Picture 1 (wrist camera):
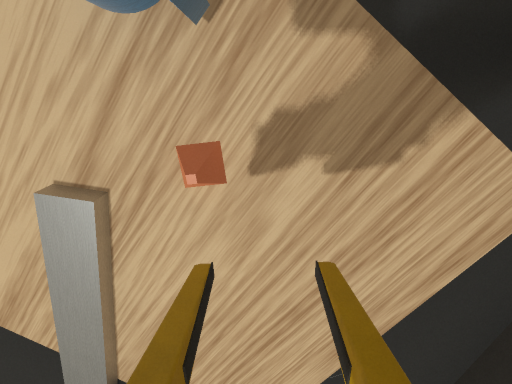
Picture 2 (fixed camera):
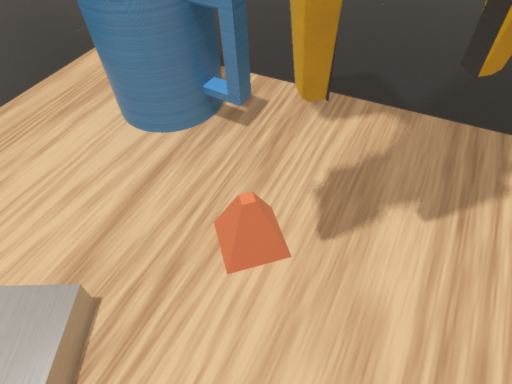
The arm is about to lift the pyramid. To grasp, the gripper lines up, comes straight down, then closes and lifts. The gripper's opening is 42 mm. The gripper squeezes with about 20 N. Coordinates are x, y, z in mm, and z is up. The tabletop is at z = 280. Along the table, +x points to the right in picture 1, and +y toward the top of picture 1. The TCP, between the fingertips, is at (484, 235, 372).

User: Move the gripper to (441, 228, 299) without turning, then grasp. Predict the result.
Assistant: The fingers miss it, and close on air.
